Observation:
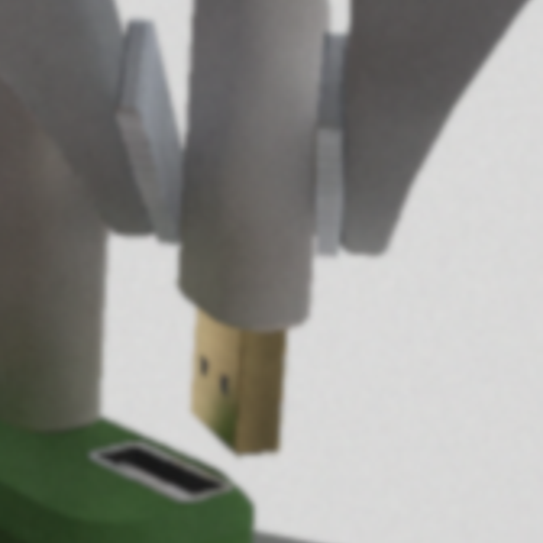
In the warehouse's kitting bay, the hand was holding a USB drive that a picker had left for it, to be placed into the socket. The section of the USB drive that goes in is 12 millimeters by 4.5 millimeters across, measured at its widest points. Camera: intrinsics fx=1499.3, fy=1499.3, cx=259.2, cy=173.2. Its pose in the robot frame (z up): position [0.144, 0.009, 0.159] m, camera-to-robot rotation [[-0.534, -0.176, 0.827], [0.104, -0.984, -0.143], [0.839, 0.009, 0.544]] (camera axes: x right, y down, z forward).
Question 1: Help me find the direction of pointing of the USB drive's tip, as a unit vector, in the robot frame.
[0.00, -1.00, 0.05]
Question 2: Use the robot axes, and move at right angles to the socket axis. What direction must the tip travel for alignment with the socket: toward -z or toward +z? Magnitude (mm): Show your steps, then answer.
Move to the right ≈ -6.4 mm, along [-0.52, 0.04, 0.85]
Move further from the camera ≈ -6.0 mm, along [0.86, 0.03, 0.52]
z: -6.4 × 0.85 + -6.0 × 0.52 = -8.6 mm
Answer: 8.6 mm -z
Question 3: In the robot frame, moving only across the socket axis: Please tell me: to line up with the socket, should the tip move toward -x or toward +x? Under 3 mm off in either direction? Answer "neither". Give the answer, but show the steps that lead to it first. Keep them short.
Move to the right ≈ -6.4 mm, along [-0.52, 0.04, 0.85]
Move further from the camera ≈ -6.0 mm, along [0.86, 0.03, 0.52]
x: -6.4 × -0.52 + -6.0 × 0.86 = -1.8 mm
Answer: neither
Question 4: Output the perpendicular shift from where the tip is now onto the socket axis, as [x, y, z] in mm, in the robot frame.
[-1.8, -0.4, -8.6]
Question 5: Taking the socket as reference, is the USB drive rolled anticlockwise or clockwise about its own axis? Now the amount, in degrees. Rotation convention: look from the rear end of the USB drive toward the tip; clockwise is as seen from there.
22° clockwise
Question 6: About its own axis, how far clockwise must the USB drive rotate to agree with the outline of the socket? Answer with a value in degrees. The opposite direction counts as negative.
-22
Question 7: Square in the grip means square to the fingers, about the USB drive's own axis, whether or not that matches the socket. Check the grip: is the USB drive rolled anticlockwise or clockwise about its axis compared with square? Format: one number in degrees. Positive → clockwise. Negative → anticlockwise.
-27
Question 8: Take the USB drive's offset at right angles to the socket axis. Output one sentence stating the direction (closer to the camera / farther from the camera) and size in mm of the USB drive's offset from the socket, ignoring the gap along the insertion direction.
The USB drive is 6.0 mm farther from the camera.
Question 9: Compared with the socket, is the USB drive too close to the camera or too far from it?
Too far
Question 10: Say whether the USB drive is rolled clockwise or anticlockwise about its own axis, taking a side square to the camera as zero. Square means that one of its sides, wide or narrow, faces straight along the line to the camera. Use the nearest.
Anticlockwise
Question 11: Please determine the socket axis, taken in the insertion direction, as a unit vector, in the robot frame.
[0.00, -1.00, 0.05]
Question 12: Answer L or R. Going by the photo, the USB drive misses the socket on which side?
R
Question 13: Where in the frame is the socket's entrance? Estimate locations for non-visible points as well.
[159, 470]
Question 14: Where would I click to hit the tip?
[233, 433]
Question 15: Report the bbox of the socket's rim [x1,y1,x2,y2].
[93, 444, 228, 499]
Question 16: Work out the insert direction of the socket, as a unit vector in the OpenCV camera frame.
[-0.06, 0.98, 0.17]
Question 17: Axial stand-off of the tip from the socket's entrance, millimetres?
1.7 mm
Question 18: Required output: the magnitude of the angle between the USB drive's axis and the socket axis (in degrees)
0
